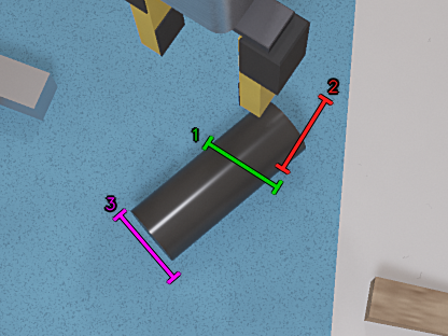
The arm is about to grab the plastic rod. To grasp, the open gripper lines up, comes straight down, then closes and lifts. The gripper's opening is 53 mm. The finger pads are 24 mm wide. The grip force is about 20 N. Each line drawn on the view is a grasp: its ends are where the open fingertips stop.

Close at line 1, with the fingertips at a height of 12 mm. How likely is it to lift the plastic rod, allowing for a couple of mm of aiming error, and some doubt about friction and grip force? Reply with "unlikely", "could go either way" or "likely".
likely
